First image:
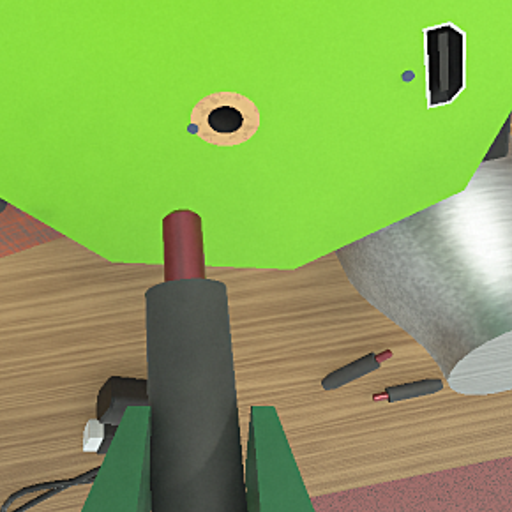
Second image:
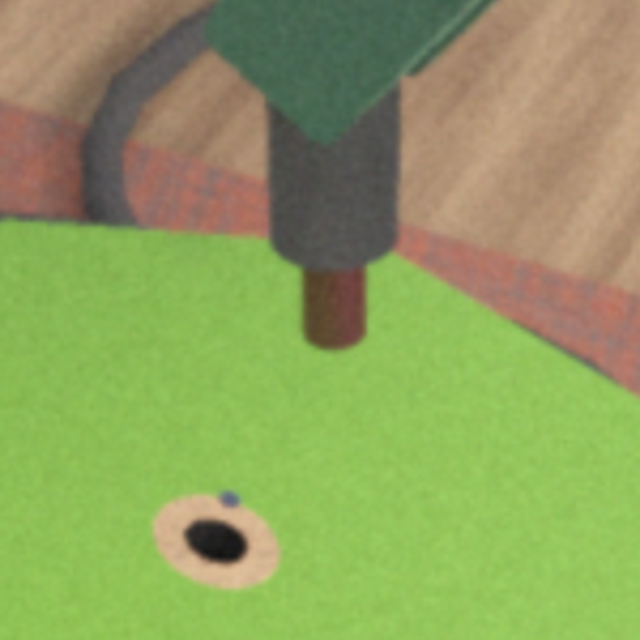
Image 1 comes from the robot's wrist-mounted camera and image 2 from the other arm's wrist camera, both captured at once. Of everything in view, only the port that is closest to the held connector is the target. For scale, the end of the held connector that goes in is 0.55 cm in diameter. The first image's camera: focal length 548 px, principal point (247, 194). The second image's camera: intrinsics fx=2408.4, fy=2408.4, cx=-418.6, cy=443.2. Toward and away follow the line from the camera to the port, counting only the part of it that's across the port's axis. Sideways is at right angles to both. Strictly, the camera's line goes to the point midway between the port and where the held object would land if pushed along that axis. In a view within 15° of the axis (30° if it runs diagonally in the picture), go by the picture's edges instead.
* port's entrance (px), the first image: (225, 120)
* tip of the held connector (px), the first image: (181, 215)
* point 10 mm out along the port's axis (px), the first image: (225, 160)
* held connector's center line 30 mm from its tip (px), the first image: (195, 450)
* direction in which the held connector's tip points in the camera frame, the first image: [-0.11, -0.89, 0.44]
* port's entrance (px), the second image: (216, 541)
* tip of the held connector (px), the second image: (334, 339)
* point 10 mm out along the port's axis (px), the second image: (245, 466)
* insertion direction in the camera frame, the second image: [-0.08, 0.71, 0.70]
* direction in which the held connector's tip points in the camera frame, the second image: [0.19, 0.78, 0.60]
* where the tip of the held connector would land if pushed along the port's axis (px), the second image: (263, 515)
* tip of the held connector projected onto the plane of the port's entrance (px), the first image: (188, 112)

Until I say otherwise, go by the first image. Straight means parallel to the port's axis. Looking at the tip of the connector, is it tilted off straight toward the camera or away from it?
Toward

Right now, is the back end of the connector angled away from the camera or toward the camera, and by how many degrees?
Away from the camera, 16 degrees

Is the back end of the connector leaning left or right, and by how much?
Right, 6°

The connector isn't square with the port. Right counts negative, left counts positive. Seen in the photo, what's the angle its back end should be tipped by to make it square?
6°

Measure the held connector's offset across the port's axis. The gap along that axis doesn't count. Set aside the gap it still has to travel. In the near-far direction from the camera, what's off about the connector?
It's too near the camera.

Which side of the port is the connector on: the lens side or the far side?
the lens side
